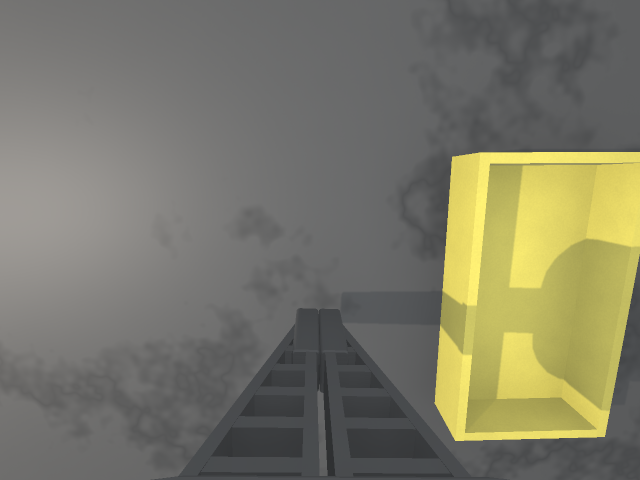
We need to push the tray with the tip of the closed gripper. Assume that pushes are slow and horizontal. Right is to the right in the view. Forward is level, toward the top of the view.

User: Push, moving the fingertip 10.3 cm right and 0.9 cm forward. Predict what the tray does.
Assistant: It slides along with almost no turn.

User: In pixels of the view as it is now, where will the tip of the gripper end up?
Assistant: (558, 302)

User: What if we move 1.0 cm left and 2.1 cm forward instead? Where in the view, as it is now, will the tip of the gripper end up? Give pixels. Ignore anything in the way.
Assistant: (292, 277)

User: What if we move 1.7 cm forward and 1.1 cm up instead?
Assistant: (318, 297)

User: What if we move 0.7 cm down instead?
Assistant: (317, 318)
